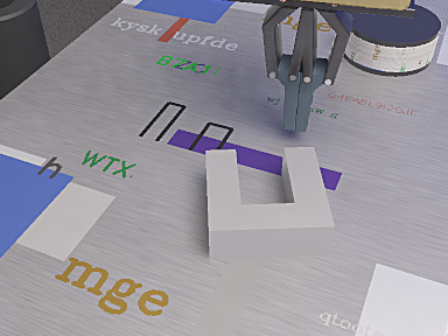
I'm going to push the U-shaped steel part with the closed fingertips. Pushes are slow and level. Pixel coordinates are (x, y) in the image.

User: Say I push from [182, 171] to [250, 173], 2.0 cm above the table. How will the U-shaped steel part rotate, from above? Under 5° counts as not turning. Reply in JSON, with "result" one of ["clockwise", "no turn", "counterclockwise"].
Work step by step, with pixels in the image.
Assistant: In the image, it goes mostly right.
The center of mass is at [265, 205]. Projected to the push's height, it's at [265, 198].
The push's line passes above the center of mass.
Pushing right, above the center of mass, turns it clockwise.
Answer: {"result": "clockwise"}
